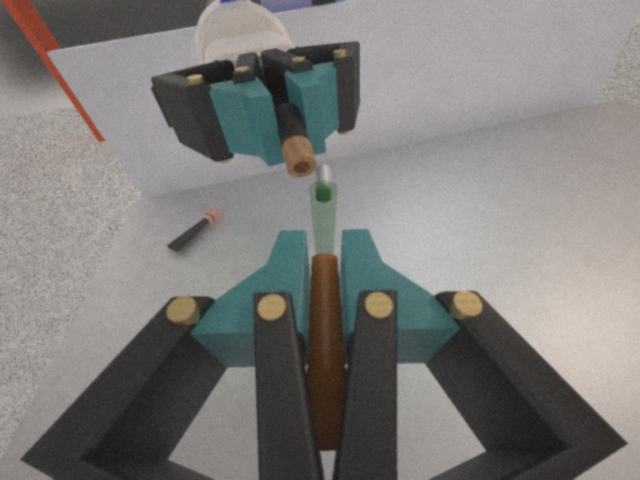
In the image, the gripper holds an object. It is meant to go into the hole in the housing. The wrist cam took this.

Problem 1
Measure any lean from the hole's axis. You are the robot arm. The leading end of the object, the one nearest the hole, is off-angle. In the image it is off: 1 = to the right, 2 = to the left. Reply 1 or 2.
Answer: 1
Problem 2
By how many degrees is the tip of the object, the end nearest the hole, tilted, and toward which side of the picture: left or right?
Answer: 13° to the right
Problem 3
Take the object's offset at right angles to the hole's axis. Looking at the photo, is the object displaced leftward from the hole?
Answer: No
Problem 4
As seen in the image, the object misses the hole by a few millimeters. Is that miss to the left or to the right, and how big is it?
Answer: To the right, 6 mm
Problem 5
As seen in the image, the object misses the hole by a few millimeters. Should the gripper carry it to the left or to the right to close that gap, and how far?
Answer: To the left, 6 mm
